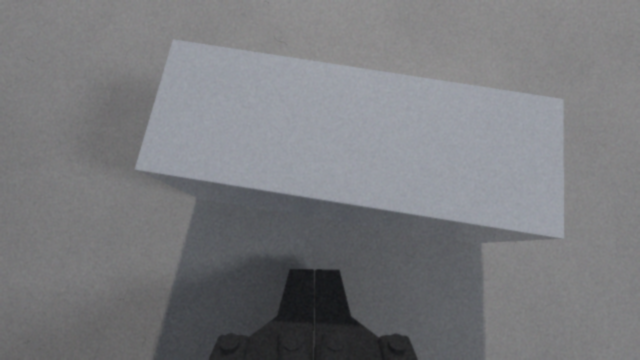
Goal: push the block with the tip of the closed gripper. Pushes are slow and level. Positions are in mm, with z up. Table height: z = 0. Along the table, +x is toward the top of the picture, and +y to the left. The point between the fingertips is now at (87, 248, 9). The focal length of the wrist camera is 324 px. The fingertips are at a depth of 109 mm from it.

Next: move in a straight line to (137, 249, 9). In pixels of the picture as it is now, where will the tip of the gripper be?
(313, 148)

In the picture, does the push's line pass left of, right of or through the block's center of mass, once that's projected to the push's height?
Left of it

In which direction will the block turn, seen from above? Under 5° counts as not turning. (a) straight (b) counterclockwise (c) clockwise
c
